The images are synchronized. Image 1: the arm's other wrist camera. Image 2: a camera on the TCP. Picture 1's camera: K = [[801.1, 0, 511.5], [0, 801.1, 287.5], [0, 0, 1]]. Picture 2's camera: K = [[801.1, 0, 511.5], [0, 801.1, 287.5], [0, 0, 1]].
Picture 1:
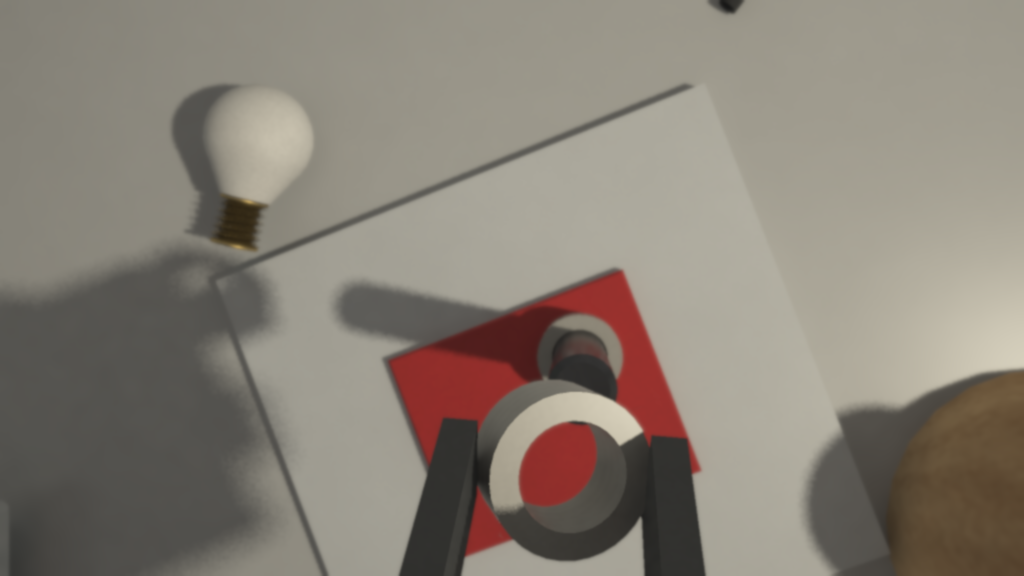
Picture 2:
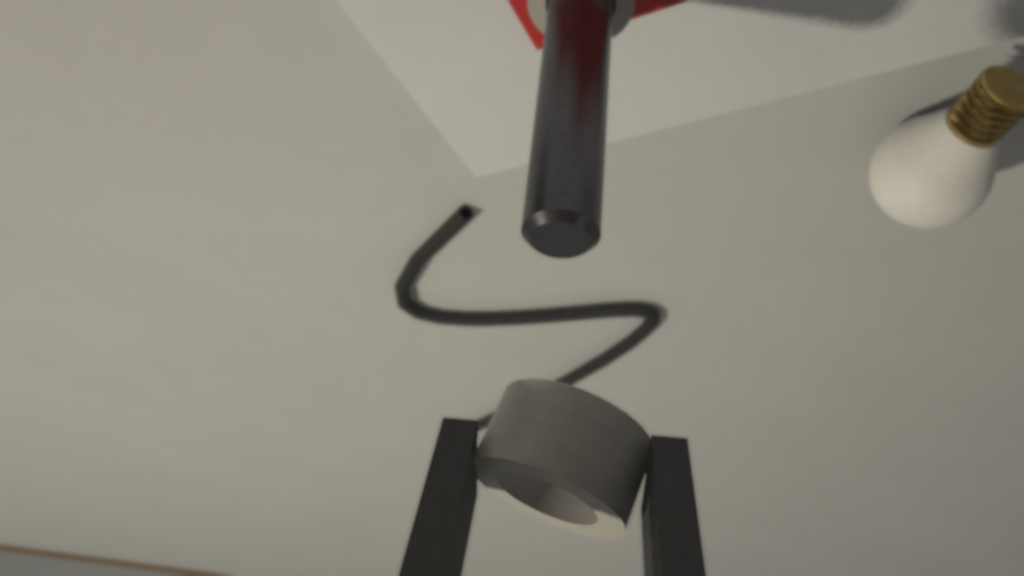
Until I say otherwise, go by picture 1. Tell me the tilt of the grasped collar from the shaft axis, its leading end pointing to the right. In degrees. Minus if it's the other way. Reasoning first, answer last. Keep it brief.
Leading end at (548,455)
10 mm back along its center line: (572,475)
If it were straight, that would be at (545,475)
The difference has a component of 26.5 px to the right
At about 8.82 px/mm, that's 26.5 / 8.82 = 3.0 mm
Its tail end leans asin(3.0 / 10) = 17° that way, so its leading end points to the left
Final answer: -17
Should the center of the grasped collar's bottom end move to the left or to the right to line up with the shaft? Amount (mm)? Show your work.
Leading end at (548,455), shaft at (581,390)
Gap along the axis ≈ 29.7 mm
Pushed straight on, it lands at (554,414)
Its miss has a component of 27.5 px to the left
Scale that way ≈ 6.17 px/mm
Offset = 27.5 / 6.17 = 4.5 mm
Final answer: 4.5 mm right
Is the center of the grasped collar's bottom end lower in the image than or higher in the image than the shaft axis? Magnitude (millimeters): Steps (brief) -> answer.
Leading end at (548,455), shaft at (581,390)
Gap along the axis ≈ 29.7 mm
Pushed straight on, it lands at (554,414)
Its miss has a component of 24.5 px toward the bottom of the picture
Scale that way ≈ 6.14 px/mm
Offset = 24.5 / 6.14 = 4.0 mm
Final answer: 4.0 mm lower
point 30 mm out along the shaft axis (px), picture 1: (584,425)
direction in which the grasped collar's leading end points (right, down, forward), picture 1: [-0.23, -0.02, 0.97]
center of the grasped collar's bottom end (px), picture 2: (578,420)
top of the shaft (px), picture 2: (560,240)
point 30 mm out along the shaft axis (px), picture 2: (543,433)
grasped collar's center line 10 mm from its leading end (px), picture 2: (547,495)
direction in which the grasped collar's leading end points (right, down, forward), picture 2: [0.40, -0.79, 0.47]
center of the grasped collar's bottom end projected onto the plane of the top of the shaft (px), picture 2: (590,225)
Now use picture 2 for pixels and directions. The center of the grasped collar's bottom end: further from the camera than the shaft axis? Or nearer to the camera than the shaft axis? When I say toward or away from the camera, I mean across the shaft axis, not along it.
nearer
